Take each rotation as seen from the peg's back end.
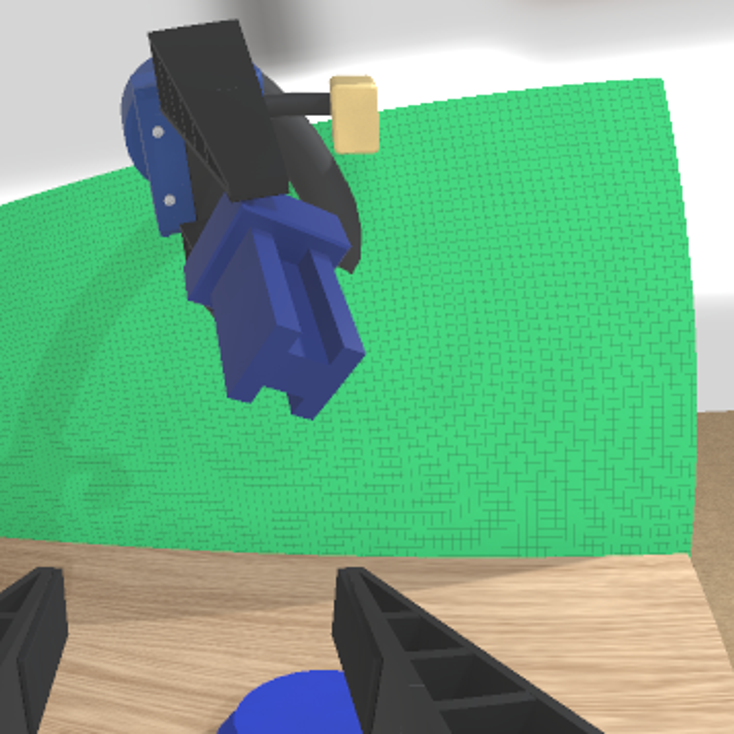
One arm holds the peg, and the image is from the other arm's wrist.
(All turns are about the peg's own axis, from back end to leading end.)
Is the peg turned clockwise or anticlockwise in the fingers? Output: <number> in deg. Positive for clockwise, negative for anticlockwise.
-32
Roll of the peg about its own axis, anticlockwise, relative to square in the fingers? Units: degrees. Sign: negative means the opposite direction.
+32
